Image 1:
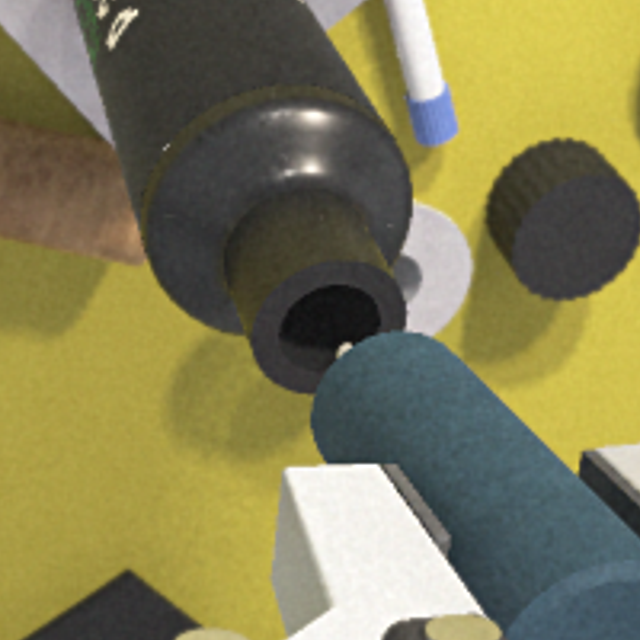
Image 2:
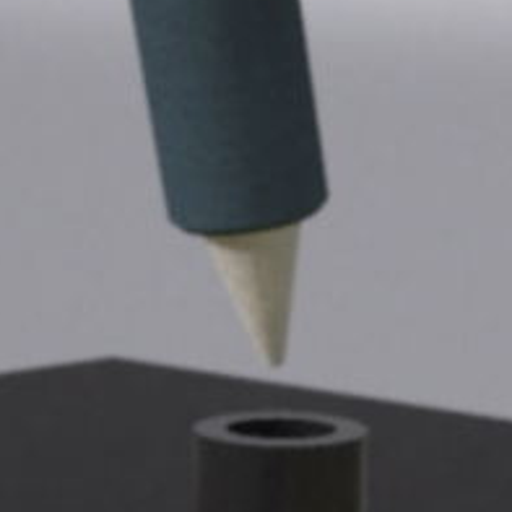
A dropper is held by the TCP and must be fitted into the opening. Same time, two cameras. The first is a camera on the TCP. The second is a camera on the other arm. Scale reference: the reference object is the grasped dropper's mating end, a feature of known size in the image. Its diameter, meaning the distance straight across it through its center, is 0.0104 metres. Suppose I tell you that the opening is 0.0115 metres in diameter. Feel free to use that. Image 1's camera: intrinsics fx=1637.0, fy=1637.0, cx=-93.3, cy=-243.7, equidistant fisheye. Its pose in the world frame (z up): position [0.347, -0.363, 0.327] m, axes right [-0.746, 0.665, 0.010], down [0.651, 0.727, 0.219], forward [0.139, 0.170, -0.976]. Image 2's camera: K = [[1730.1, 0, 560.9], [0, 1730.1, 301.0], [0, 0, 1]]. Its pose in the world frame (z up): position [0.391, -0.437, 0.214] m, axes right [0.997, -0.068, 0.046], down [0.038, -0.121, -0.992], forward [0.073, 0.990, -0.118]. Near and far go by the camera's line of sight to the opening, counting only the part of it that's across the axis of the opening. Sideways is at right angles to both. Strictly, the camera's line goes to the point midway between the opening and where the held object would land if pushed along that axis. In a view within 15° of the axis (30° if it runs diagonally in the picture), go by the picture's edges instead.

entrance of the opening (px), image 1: (330, 329)
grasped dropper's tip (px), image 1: (346, 353)
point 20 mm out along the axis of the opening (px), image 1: (376, 434)
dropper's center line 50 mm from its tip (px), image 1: (508, 553)
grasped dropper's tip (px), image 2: (274, 364)
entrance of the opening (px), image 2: (281, 428)
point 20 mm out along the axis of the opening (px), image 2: (286, 235)
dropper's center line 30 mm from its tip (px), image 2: (228, 75)
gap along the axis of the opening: 6.9 mm
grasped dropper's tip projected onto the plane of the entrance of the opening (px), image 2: (272, 429)
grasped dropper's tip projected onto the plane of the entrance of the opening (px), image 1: (331, 319)
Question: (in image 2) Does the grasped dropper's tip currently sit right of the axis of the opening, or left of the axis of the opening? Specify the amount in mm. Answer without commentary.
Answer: left, 0.9 mm
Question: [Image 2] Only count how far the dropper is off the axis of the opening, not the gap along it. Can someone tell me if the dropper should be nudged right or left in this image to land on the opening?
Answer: It should be nudged right.
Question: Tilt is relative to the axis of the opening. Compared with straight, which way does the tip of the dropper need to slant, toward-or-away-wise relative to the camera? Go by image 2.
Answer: Toward the camera
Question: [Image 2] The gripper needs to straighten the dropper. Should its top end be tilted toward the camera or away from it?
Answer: away
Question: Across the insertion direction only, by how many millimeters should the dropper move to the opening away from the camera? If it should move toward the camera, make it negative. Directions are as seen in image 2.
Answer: +0.8 mm
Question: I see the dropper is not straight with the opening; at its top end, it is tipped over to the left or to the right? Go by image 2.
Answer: It is tipped to the left.
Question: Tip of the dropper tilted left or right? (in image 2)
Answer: Right
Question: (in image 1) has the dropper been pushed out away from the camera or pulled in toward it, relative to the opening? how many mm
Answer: pulled in toward the camera, 1.1 mm
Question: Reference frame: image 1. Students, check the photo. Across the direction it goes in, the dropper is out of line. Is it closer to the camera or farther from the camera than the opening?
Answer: Closer
